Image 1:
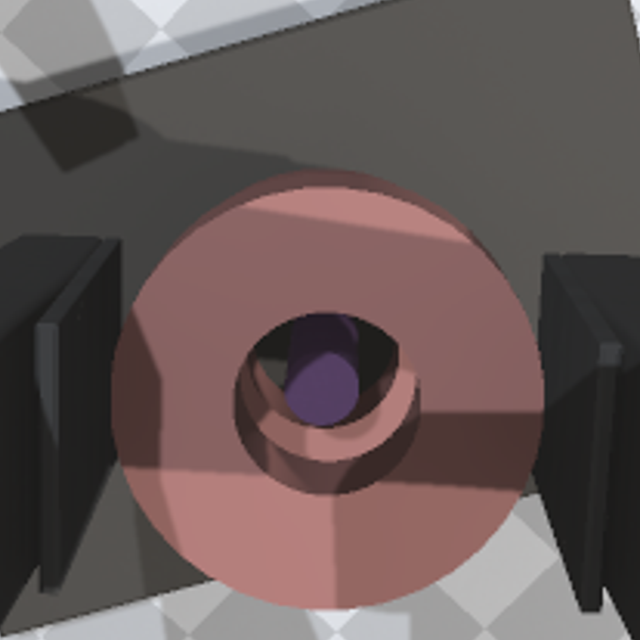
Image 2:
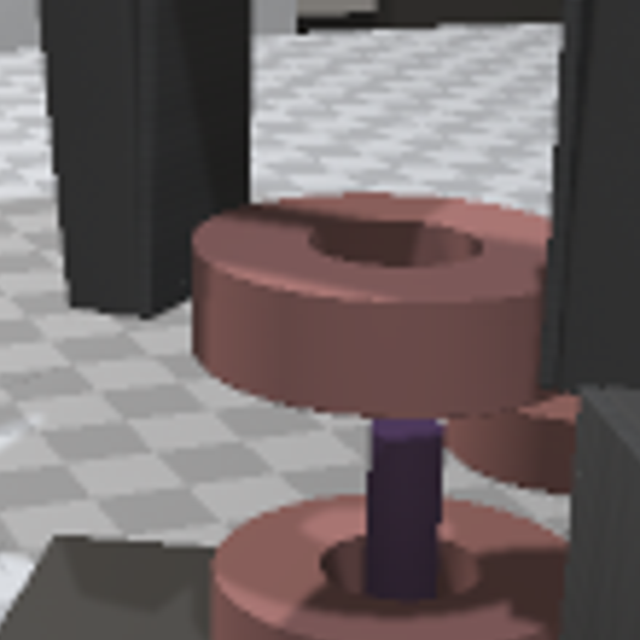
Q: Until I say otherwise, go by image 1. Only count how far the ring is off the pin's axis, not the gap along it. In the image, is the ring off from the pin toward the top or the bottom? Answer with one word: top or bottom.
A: top
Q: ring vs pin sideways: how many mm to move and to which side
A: 0.8 mm, left
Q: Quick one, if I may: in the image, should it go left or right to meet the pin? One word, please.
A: left
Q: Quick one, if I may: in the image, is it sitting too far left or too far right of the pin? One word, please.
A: right
